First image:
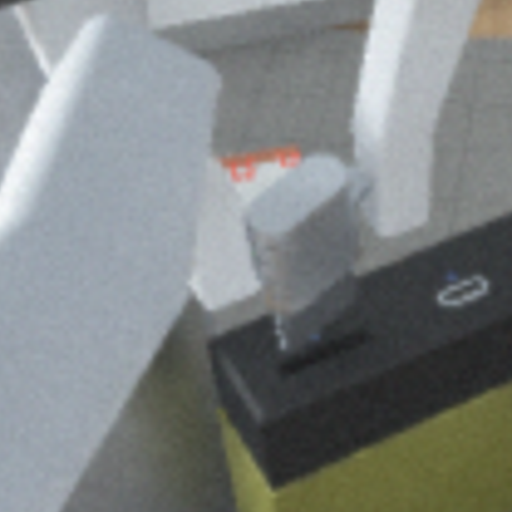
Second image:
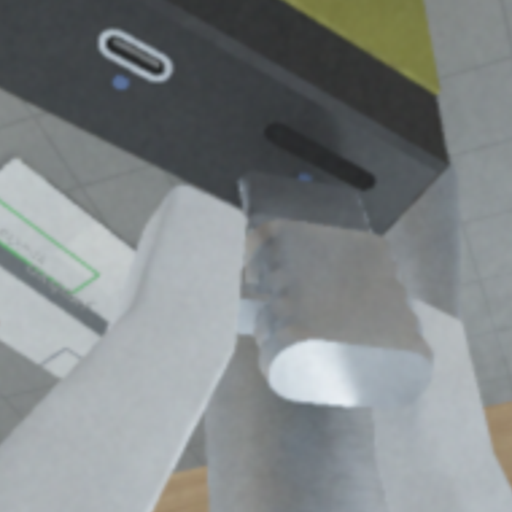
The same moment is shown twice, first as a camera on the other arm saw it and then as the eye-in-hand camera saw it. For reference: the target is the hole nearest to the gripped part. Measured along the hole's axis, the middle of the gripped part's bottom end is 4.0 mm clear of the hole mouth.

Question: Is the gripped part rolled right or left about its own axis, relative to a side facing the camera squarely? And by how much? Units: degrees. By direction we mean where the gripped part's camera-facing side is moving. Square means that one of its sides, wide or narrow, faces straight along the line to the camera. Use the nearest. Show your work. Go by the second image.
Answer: Across its tip, its midline runs from (243, 177) to (353, 196)
Square to the camera, that would run from (243, 203) to (355, 171)
So it's rolled about 30° right
Final answer: Right, 30 degrees
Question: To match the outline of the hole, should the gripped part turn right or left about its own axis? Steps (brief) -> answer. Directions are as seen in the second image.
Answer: Across its tip, its midline runs from (243, 177) to (353, 196)
Matched to the hole, that would run from (249, 164) to (346, 209)
So it's rolled about 16° left
Final answer: Right
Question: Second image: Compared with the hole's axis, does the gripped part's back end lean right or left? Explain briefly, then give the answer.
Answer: Tip at (299, 187)
30 mm back along its center line: (337, 322)
If it were straight, that would be at (296, 339)
The difference has a component of 40.7 px right
At about 8.27 px/mm, that's 40.7 / 8.27 = 4.9 mm
Its back end leans asin(4.9 / 30) = 9° that way, so its tip points left
Final answer: Right
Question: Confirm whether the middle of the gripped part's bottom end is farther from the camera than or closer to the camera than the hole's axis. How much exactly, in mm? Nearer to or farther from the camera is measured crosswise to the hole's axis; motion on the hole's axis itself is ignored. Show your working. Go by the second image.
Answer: The second image: tip at (299, 187), hole at (321, 157)
The first image: tip at (320, 322), hole at (324, 352)
Let g be the gap along the axis, d the offset away from the second image's camera, and s the offset to the right in the second image
s ≈ -3.3 mm
In the second image it looks 4.2 mm out along the axis: 0.59 g + 0.81 d + 0.02 s = 4.2
In the first image it looks 0.0 mm across the axis (right is positive): -0.81 d - 0.58 s = 0.0
Solving: g = 4.0 mm, d = 2.4 mm
Final answer: Farther, 2.4 mm
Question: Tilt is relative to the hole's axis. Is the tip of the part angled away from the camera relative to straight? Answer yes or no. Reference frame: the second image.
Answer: yes
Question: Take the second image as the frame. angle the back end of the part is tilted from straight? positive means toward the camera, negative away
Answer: +5°
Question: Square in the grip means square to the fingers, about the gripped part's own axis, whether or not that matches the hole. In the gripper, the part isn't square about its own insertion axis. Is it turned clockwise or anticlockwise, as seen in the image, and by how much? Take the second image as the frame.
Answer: anticlockwise, 16°
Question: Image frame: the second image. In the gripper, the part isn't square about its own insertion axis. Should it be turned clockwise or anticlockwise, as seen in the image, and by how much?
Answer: clockwise, 16°
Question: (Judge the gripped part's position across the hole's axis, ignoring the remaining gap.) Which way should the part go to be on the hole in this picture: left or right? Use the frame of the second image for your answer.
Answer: right
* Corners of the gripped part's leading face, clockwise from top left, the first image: (282, 346), (348, 290), (357, 298), (291, 354)
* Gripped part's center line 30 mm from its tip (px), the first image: (303, 226)
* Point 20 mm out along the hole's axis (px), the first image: (314, 276)
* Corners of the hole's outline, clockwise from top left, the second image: (274, 118), (380, 177), (366, 194), (260, 136)
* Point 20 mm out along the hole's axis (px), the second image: (322, 248)
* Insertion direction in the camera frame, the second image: [-0.01, -0.70, 0.71]
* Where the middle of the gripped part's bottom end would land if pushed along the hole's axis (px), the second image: (299, 170)
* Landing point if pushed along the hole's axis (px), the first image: (322, 336)
